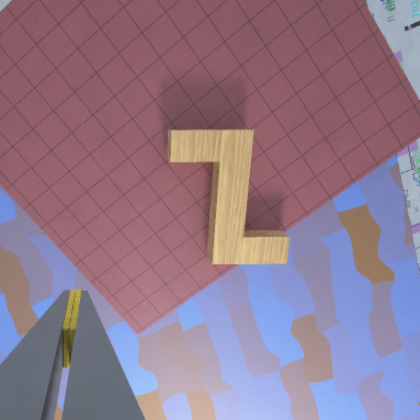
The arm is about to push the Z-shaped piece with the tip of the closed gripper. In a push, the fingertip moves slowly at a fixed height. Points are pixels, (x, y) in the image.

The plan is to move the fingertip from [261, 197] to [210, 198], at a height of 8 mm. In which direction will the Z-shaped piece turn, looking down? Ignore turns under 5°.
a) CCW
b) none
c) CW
b
